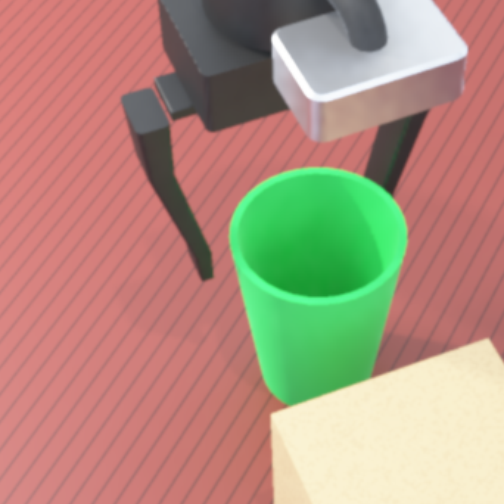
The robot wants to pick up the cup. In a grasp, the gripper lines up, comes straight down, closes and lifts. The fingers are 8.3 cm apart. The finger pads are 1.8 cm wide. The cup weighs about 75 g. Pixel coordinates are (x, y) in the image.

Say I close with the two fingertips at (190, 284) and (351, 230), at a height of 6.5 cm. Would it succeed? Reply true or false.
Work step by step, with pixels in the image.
Way in: a finger hits the cup at (372, 187).
Answer: false
